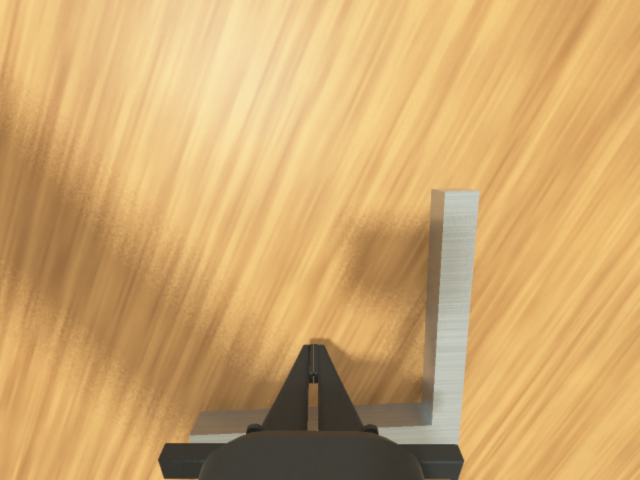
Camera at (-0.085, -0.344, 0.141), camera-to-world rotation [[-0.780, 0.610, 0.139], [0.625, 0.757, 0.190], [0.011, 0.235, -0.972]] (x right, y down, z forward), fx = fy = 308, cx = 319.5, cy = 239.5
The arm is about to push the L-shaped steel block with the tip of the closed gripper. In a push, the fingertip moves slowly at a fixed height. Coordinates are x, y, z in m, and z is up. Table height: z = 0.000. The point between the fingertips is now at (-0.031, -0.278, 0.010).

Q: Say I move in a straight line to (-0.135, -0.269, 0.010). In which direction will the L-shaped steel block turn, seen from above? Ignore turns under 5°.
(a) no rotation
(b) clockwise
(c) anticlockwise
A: b

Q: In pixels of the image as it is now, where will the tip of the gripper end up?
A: (514, 228)

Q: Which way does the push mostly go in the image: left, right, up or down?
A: right

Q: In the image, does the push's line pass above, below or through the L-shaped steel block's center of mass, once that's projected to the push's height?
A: Above it

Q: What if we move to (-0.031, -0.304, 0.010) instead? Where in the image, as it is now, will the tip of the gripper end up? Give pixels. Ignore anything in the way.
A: (278, 310)
